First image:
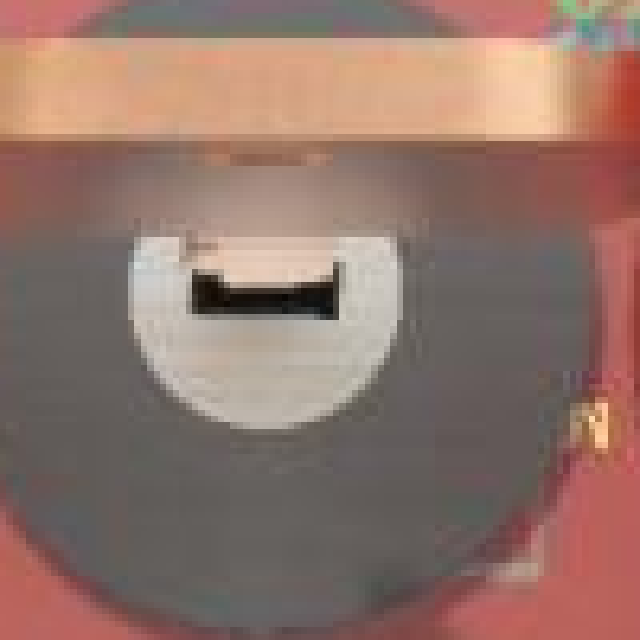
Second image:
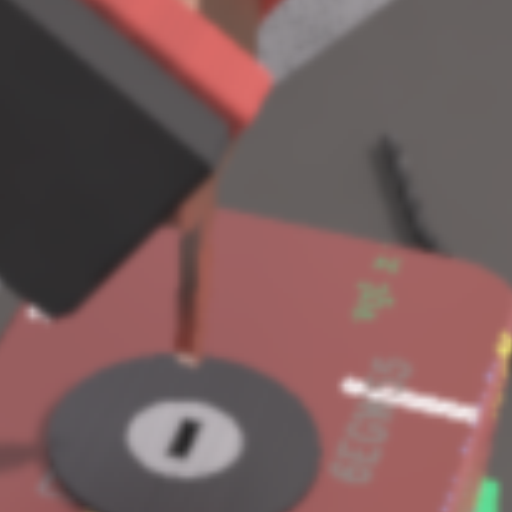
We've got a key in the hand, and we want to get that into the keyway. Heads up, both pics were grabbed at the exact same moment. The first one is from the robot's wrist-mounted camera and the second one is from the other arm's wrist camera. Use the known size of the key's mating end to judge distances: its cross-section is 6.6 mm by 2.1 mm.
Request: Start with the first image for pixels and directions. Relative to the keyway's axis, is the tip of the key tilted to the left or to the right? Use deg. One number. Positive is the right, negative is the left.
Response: 0

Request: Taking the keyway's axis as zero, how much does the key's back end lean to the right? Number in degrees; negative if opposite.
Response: 0

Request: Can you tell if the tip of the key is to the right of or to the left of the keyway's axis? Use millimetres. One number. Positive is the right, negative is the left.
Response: -0.6
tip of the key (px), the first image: [253, 261]
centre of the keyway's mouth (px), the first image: [265, 289]
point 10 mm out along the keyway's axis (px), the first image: [266, 264]
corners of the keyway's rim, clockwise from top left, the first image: [191, 260], [341, 264], [340, 319], [189, 315]
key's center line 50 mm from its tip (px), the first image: [264, 90]
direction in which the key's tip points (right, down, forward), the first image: [-0.03, 0.32, 0.95]
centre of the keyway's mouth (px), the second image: [184, 438]
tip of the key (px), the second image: [191, 358]
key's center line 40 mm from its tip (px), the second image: [211, 22]
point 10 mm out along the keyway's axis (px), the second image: [189, 368]
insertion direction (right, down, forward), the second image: [0.00, 0.74, 0.67]
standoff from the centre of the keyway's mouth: 10.9 mm
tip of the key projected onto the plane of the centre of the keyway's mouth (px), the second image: [185, 435]
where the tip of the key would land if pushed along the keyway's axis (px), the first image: [253, 289]
